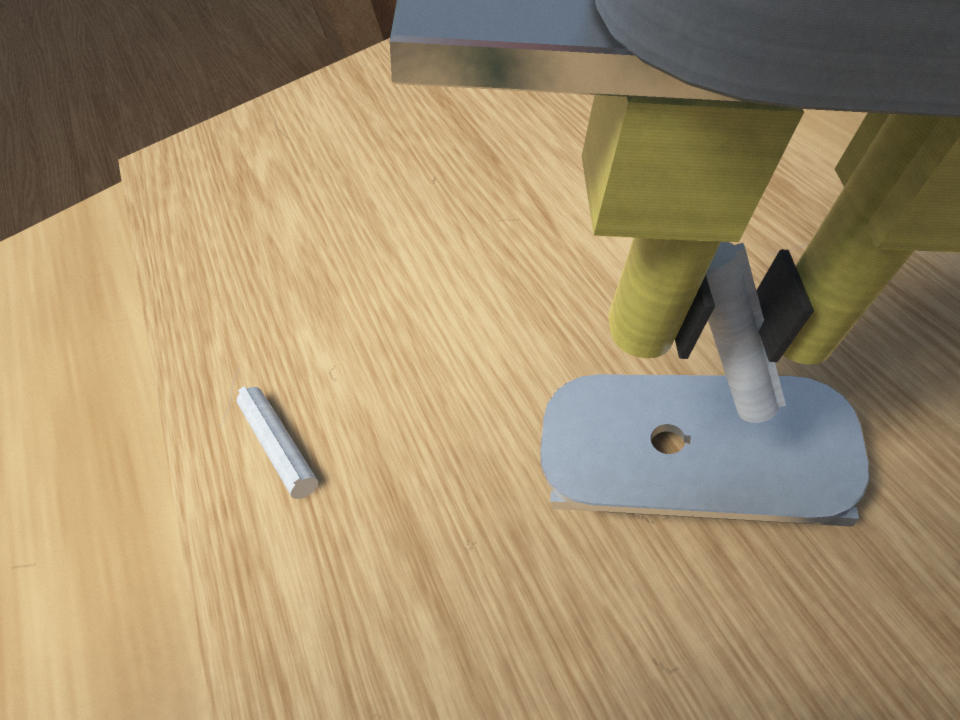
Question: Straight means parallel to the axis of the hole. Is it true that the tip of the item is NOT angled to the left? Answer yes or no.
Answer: yes

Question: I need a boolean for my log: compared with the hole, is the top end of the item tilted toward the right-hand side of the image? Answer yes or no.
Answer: no

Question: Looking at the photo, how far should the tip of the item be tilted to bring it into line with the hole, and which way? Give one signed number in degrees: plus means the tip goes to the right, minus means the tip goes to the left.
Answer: -19°

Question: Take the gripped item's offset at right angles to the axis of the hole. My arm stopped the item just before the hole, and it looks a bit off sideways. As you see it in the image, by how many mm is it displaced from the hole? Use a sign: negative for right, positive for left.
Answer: -19.4 mm

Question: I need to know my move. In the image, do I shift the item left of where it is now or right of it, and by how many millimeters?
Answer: Left of it, 19.4 mm

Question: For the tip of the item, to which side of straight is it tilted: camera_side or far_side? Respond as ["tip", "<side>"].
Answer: ["tip", "camera_side"]

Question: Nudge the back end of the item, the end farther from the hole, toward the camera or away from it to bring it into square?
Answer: Toward the camera

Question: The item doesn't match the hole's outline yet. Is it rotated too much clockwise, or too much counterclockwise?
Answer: It's rotated too much counterclockwise.

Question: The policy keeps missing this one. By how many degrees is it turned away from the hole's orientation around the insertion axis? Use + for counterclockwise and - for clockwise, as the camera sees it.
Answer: 6°
